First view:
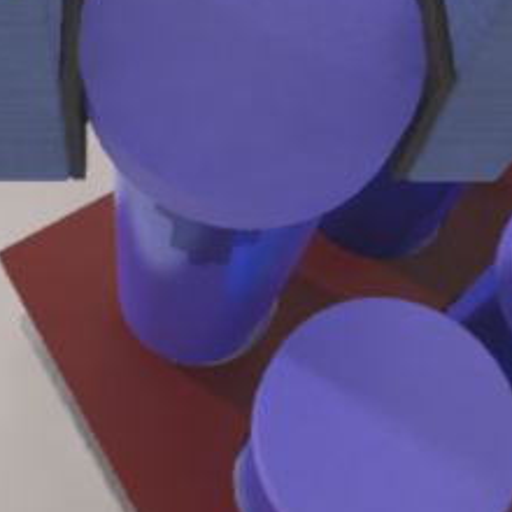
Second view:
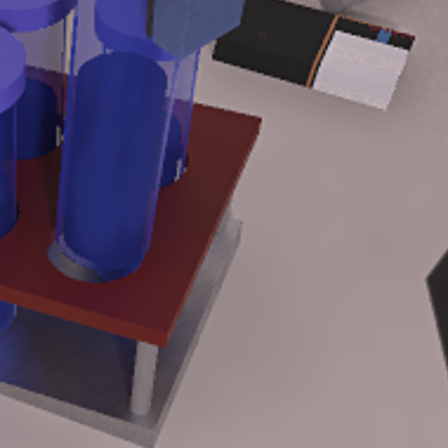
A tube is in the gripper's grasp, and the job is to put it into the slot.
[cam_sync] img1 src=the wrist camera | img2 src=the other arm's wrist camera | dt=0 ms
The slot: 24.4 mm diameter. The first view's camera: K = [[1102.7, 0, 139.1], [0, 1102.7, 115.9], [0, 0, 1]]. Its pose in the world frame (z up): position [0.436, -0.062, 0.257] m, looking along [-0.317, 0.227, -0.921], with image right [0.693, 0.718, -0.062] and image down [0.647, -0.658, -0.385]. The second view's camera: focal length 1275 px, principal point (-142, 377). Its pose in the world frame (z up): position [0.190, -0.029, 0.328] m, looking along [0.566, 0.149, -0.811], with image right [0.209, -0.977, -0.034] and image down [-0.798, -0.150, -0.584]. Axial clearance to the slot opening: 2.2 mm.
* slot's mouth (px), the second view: (96, 245)
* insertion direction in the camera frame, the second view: [0.10, 0.61, 0.79]
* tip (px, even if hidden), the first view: (193, 289)
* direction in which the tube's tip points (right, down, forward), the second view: [0.06, 0.64, 0.77]
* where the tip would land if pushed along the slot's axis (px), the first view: (193, 293)
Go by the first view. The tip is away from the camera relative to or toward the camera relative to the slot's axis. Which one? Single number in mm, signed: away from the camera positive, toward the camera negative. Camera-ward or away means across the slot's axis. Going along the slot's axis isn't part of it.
-1.2
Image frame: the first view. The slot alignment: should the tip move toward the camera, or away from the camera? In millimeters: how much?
away, 1.2 mm
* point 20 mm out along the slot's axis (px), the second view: (100, 186)
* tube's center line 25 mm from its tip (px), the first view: (203, 246)
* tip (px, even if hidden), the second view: (102, 239)
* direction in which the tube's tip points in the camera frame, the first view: [-0.01, 0.37, 0.93]
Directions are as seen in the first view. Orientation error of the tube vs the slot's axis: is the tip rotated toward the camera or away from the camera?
away
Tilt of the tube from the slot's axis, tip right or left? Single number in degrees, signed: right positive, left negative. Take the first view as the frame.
-1
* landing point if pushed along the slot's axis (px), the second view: (101, 245)
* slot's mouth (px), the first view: (198, 286)
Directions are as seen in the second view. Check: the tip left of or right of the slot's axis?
right
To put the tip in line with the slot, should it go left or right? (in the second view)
left
